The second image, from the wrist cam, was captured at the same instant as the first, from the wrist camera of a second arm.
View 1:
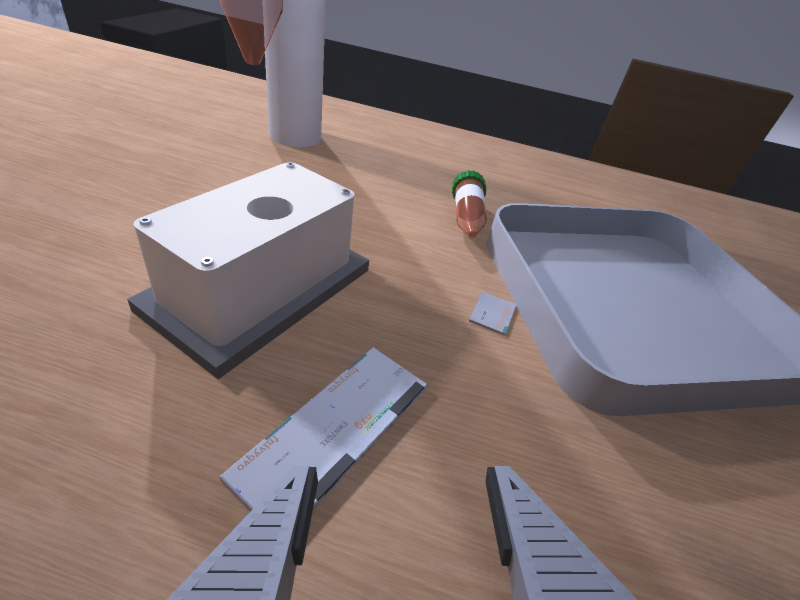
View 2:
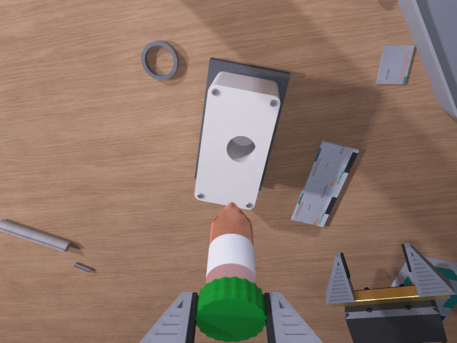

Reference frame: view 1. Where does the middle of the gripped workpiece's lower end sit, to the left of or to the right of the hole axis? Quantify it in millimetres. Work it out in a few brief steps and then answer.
Tip at (252, 62), hole at (270, 207)
Gap along the axis ≈ 73.2 mm
Pushed straight in, it lands at (262, 211)
Its miss has a component of 8.3 px left
Scale that way ≈ 1.93 px/mm
Offset = 8.3 / 1.93 = 4.3 mm
=> left, 4.3 mm
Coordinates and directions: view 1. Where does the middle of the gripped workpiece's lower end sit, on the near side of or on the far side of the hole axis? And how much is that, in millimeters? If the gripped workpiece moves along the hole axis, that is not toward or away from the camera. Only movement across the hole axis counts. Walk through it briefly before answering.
View 1: tip at (252, 62), hole at (270, 207)
View 2: tip at (231, 205), hole at (241, 149)
Let g be the gap along the axis, d the offset away from view 1's camera, and s the offset to the right in view 1
s ≈ -4.3 mm
In view 1 it looks 61.1 mm out along the axis: 0.86 g + 0.51 d + 0.01 s = 61.1
In view 2 it looks 36.1 mm out along the axis: 0.42 g - 0.63 d - 0.65 s = 36.1
Solving: g = 73.4 mm, d = -3.9 mm
=> near side, 3.9 mm
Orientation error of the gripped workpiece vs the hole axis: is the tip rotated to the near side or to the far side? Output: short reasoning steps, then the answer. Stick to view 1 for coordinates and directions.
Tip at (252, 62)
10 mm back along its center line: (252, 36)
If it were straight, that would be at (251, 36)
The difference has a component of 0.5 px to the near side
At about 0.6 px/mm, that's 0.5 / 0.6 = 0.8 mm
Its rear end leans asin(0.8 / 10) = 5° that way, so its tip points to the far side
=> far side
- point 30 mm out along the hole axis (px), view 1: (267, 155)
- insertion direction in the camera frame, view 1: [-0.14, 0.75, 0.65]
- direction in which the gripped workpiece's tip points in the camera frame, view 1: [-0.21, 0.70, 0.68]
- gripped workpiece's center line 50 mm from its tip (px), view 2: (231, 266)
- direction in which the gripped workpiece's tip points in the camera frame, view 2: [0.02, -0.51, 0.86]
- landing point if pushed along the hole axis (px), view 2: (239, 155)
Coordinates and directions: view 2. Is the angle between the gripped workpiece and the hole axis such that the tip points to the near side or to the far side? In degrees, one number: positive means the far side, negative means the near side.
-1
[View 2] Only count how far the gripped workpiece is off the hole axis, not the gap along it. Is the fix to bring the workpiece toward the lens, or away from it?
Toward the lens, 5.6 mm.
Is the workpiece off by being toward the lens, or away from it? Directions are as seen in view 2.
Away from the lens, 5.6 mm.
